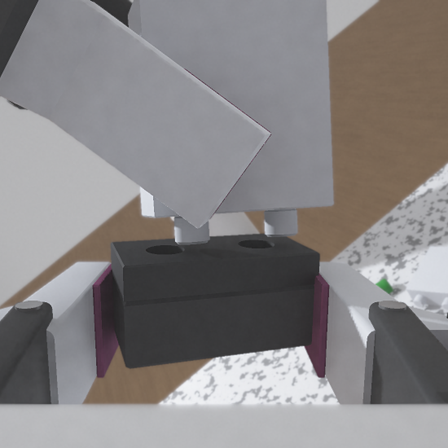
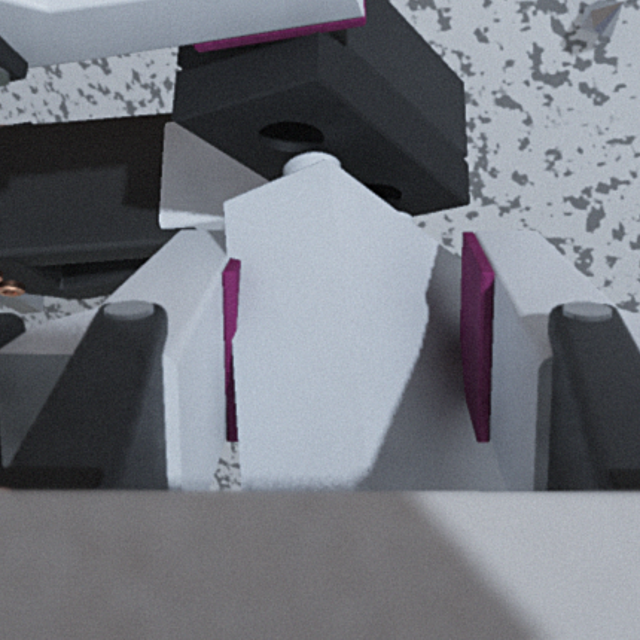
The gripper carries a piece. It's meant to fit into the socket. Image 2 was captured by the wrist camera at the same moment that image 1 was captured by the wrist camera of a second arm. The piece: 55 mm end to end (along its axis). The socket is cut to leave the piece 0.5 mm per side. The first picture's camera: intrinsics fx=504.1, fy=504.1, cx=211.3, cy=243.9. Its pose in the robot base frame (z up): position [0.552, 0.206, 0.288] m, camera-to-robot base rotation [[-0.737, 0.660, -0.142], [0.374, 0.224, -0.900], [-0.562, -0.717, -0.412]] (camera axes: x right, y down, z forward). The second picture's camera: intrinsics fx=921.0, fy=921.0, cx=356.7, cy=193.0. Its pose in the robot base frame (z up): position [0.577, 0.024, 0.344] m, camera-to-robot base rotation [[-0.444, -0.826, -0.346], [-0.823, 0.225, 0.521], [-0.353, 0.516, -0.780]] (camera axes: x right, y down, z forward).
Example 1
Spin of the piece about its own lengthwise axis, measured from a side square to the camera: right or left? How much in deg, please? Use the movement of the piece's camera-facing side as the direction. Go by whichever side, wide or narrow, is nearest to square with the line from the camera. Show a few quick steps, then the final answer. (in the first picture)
Across its tip, its midline runs from [176, 244] to [295, 234]
Square to the camera, that would run from [175, 242] to [302, 235]
So it's rolled about 20° right
=> Right, 20°
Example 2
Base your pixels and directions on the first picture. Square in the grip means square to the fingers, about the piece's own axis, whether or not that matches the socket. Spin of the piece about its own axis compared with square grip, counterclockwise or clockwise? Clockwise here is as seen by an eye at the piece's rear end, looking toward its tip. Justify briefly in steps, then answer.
Across its tip, its midline runs from [176, 244] to [295, 234]
Square in the fingers, that would run from [177, 241] to [302, 236]
So it's rolled about 30° counterclockwise
=> Counterclockwise
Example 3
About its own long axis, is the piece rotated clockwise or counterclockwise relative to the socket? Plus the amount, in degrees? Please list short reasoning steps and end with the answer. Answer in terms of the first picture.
Across its tip, its midline runs from [176, 244] to [295, 234]
Matched to the socket, that would run from [176, 244] to [295, 234]
So it's rolled about 0°
=> 0°
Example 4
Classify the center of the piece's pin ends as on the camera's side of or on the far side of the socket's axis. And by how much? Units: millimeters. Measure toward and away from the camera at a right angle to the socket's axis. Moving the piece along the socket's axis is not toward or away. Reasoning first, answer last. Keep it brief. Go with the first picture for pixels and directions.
The first picture: tip at [238, 239], socket at [212, 246]
The second picture: tip at [352, 195], socket at [335, 168]
Let g be the gap along the axis, d the offset away from the first picture's camera, and s the offset to the right in the first picture
s ≈ 6.3 mm
In the first picture it looks 1.9 mm out along the axis: 0.97 g + 0.24 d - 0.01 s = 1.9
In the second picture it looks 2.7 mm across the axis (right is positive): 0.98 d + 0.22 s = 2.7
Solving: g = 1.7 mm, d = 1.3 mm
=> Far side, 1.3 mm
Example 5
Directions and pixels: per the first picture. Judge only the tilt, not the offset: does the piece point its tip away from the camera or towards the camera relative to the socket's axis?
Towards
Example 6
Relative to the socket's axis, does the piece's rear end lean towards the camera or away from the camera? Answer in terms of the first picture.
Away
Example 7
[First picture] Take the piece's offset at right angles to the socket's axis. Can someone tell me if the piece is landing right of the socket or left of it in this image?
It's landing right of it.
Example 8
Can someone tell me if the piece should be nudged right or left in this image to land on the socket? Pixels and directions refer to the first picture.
It should be nudged left.
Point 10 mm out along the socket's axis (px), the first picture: [212, 205]
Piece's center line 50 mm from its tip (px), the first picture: [226, 27]
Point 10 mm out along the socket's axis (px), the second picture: [334, 231]
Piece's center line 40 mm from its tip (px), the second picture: [389, 459]
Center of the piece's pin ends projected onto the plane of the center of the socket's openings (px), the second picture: [352, 184]
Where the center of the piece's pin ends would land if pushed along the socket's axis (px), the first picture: [238, 246]
